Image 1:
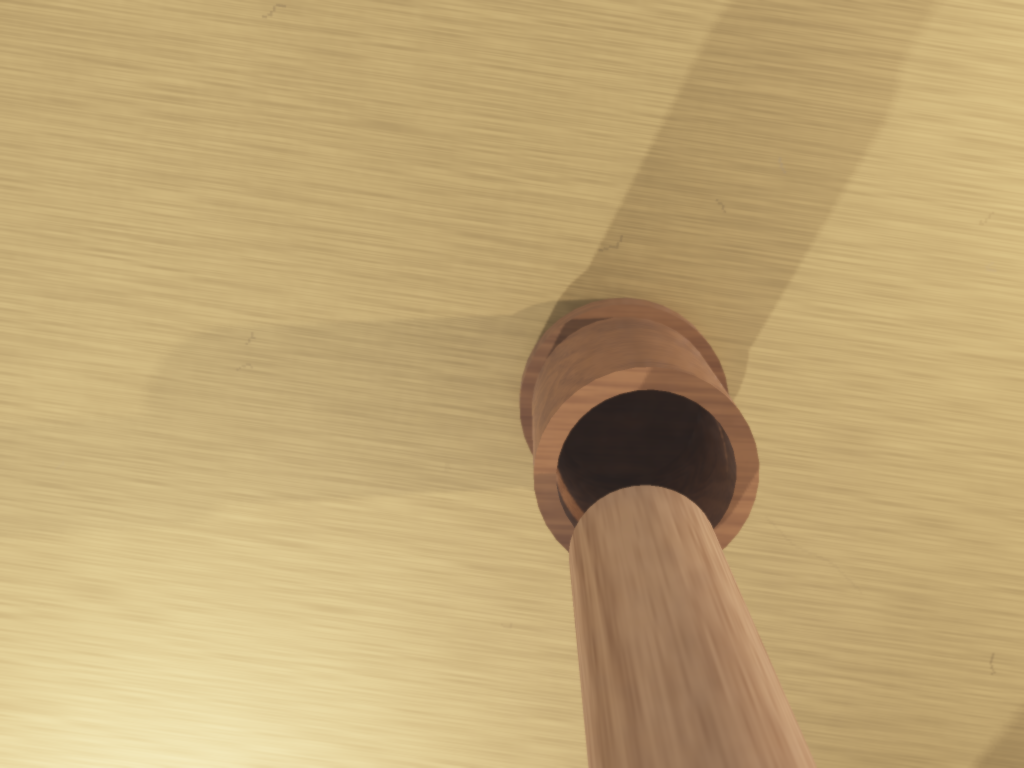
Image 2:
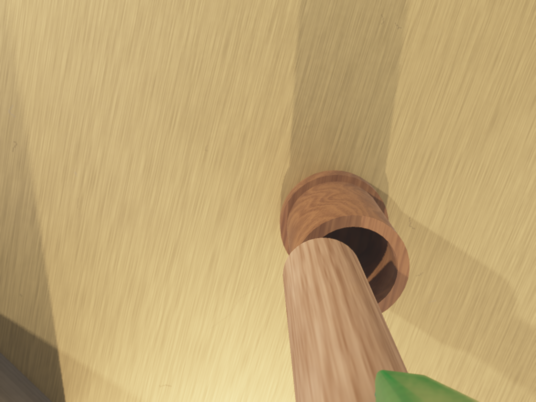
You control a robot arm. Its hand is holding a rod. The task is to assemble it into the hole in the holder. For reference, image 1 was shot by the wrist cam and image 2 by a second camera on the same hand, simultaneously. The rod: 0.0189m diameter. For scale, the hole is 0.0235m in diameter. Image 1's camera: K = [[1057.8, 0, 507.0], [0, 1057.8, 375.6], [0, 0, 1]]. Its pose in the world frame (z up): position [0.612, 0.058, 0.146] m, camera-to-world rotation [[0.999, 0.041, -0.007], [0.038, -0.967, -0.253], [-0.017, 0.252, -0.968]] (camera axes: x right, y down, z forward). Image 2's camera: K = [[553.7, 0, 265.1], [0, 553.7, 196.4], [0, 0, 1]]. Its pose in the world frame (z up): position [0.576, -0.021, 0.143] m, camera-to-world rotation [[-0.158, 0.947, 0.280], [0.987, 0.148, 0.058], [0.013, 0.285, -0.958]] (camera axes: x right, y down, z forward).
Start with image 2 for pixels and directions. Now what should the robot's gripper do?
Shift the rod 7 mm to the right and 4 mm further from the camera. Then push it straight in.
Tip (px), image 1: (642, 555)
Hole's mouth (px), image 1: (646, 476)
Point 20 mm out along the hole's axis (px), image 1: (665, 537)
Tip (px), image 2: (321, 274)
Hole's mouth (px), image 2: (351, 270)
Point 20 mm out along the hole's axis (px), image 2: (366, 308)
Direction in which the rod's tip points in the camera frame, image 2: [-0.01, -0.29, 0.96]
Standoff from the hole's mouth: 6 mm
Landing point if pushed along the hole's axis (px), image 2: (319, 264)
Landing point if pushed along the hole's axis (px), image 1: (637, 535)

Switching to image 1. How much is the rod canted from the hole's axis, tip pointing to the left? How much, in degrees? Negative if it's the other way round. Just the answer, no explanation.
0.0
